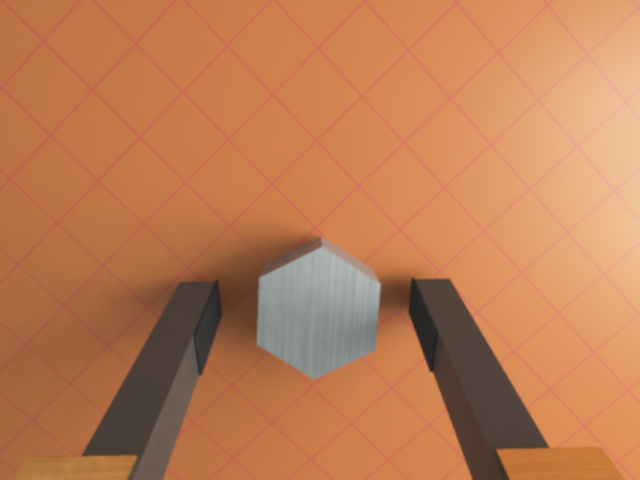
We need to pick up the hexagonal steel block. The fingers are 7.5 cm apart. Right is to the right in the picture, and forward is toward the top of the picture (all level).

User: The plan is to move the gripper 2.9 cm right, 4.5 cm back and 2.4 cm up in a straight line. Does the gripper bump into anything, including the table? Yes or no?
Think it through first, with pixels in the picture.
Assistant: Path of the gripper's tip: (315, 296) to (397, 436)
Height above the table: 0.5 cm to 2.9 cm
Nothing is in the way.
Answer: No
